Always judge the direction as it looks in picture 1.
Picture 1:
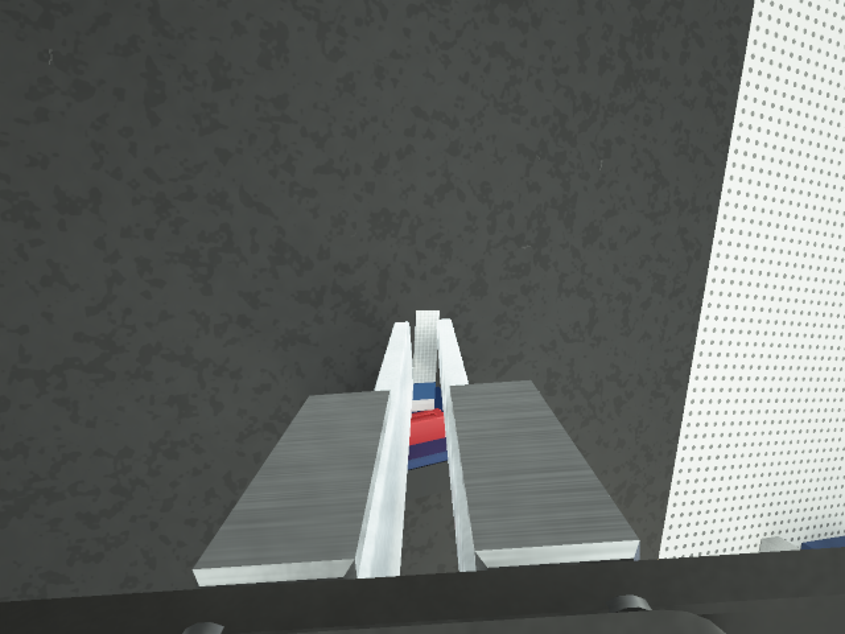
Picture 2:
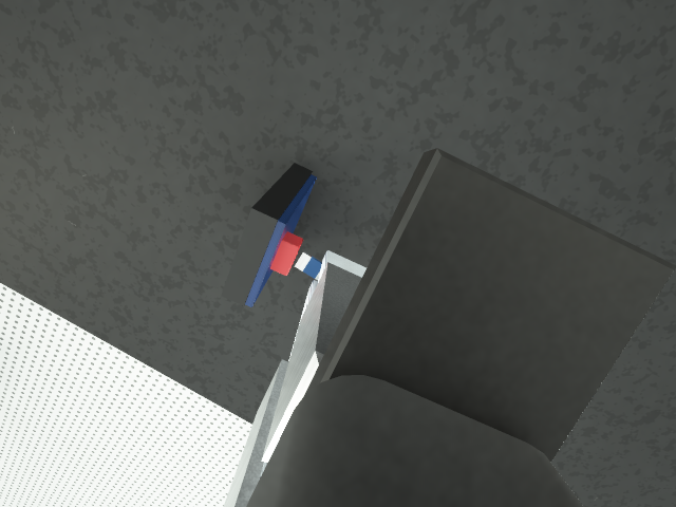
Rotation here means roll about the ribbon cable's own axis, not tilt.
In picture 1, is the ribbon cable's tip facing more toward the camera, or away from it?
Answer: away
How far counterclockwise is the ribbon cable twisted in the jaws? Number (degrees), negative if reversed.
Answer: 17
